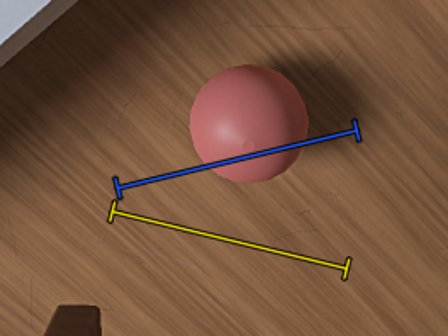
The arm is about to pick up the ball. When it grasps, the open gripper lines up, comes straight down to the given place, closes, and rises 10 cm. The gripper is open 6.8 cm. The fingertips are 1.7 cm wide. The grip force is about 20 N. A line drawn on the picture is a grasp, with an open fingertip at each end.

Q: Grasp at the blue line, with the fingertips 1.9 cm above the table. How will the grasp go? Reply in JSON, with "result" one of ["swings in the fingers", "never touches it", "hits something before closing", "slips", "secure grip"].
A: {"result": "secure grip"}
